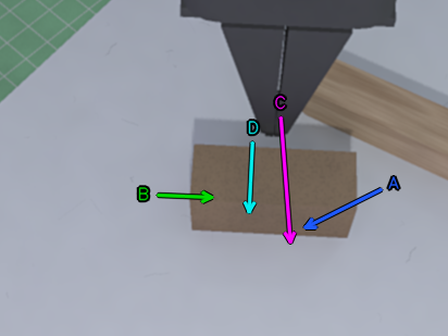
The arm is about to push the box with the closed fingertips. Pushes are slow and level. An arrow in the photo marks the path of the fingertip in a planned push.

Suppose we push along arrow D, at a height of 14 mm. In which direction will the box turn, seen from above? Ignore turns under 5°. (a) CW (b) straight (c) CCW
c
